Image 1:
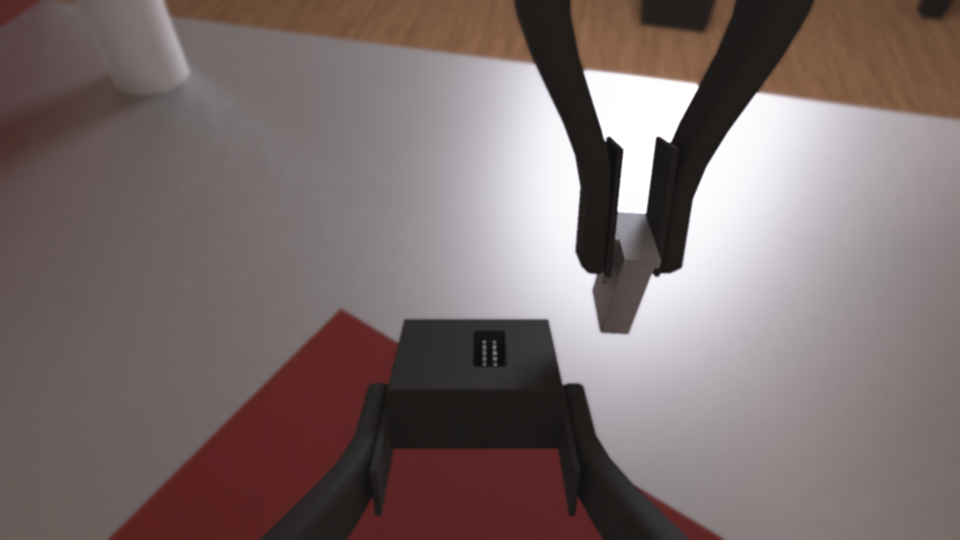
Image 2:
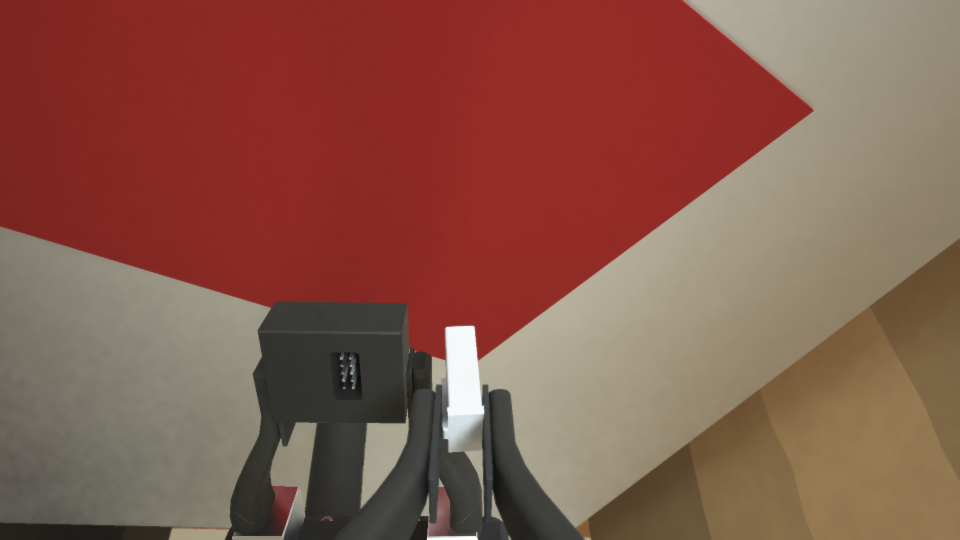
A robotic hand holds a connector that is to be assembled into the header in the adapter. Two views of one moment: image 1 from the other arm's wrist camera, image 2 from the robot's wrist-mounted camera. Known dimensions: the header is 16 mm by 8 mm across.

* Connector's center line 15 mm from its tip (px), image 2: [462, 393]
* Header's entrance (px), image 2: [346, 376]
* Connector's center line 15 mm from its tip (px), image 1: [623, 269]
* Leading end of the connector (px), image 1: [609, 311]
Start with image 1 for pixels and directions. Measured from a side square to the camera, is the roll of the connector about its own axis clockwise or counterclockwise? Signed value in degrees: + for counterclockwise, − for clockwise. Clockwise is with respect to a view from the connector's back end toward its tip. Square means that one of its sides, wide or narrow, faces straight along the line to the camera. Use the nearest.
22
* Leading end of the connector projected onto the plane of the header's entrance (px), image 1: [608, 320]
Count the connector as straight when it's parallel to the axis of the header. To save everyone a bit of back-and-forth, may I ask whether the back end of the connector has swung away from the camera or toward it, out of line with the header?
Toward
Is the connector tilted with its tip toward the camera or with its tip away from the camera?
It's tilted 18° with its tip away from the camera.
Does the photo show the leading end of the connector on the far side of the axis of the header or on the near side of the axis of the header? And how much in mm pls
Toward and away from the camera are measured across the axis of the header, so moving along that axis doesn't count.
17.2 mm to the far side
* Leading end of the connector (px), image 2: [459, 344]
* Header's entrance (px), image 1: [489, 347]
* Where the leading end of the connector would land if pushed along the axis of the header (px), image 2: [459, 338]
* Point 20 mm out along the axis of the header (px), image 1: [490, 272]
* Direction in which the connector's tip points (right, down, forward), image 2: [-0.08, -0.71, 0.70]
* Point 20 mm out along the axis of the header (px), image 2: [330, 426]
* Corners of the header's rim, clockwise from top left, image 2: [328, 352], [358, 352], [362, 400], [334, 399]
